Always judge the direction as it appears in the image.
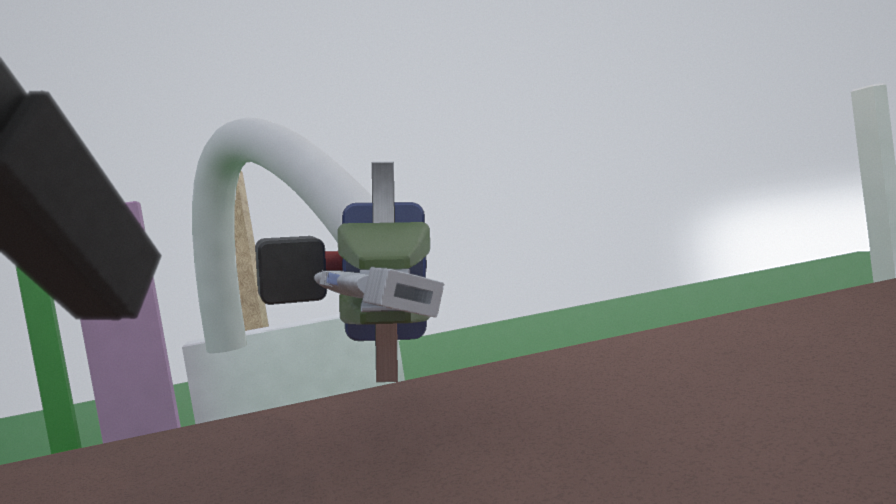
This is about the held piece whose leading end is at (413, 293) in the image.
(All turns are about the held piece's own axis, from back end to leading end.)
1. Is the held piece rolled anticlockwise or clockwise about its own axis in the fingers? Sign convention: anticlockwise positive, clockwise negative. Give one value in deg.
-16

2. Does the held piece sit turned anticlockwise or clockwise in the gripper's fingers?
clockwise
